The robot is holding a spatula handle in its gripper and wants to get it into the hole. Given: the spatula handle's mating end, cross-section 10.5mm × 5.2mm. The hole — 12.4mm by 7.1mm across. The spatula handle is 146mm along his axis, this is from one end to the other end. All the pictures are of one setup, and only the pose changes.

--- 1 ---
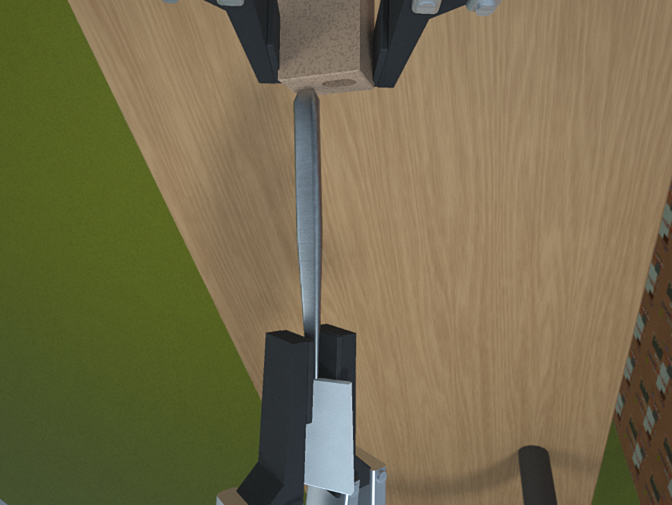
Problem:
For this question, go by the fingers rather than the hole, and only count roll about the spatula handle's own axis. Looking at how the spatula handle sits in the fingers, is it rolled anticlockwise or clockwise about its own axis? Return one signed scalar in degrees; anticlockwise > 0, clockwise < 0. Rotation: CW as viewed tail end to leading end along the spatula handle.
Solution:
-25
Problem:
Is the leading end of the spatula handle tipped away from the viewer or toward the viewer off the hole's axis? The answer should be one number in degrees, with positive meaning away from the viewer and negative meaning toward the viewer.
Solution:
3
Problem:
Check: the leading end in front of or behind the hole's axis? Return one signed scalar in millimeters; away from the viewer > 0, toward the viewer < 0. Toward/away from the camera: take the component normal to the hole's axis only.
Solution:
4.4

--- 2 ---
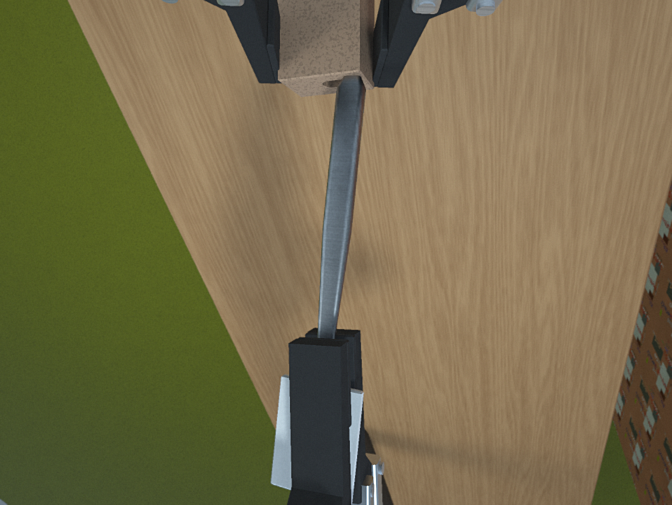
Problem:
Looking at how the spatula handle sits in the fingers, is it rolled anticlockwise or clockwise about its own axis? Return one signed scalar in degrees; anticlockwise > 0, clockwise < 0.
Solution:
0
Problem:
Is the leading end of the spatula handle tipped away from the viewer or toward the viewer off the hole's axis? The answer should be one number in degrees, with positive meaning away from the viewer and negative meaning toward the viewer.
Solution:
1
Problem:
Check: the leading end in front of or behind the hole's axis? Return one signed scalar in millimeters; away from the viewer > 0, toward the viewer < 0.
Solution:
-7.4

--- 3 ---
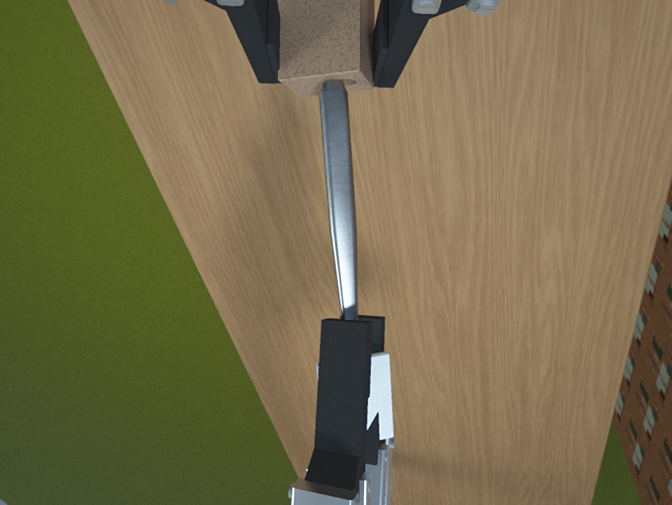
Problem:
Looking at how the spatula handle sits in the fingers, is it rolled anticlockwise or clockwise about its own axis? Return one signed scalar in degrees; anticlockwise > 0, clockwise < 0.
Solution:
-29
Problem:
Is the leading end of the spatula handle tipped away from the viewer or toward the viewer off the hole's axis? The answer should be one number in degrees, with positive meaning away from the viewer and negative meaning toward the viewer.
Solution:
-11
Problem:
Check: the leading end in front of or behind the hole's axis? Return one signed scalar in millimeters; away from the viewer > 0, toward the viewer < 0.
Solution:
-3.9

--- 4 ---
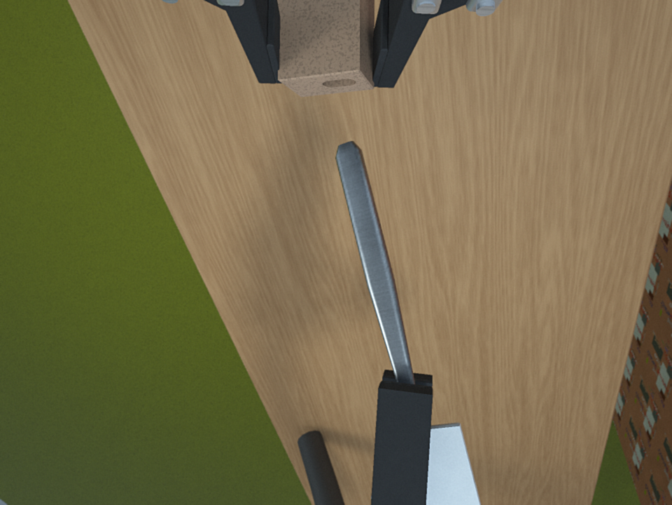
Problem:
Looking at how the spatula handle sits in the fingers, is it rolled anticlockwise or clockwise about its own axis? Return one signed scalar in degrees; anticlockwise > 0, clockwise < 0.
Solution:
8
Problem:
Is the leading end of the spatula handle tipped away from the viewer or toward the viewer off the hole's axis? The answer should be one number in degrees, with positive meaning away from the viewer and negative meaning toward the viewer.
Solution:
5
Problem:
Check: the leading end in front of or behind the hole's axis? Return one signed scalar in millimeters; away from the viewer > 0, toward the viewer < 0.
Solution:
3.3
